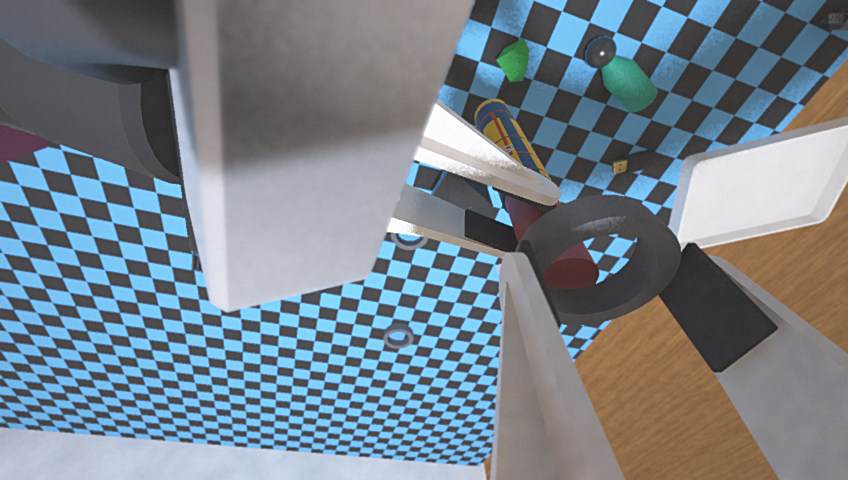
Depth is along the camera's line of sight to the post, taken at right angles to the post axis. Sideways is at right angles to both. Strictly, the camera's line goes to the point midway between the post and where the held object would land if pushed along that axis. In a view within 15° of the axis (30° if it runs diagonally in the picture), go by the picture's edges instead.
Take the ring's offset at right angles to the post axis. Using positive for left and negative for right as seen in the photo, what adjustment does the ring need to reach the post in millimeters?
+8.1 mm
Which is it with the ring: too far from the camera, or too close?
Too close to the camera, 11.9 mm.
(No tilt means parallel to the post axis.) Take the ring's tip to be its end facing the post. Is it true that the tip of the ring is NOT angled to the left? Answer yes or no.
no
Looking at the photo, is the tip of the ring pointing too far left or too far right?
It's pointing too far left.
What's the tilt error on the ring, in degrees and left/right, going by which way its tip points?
2° left
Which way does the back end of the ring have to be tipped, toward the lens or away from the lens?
Away from the lens
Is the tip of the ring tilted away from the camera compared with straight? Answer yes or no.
yes
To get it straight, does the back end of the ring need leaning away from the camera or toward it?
Away from the camera
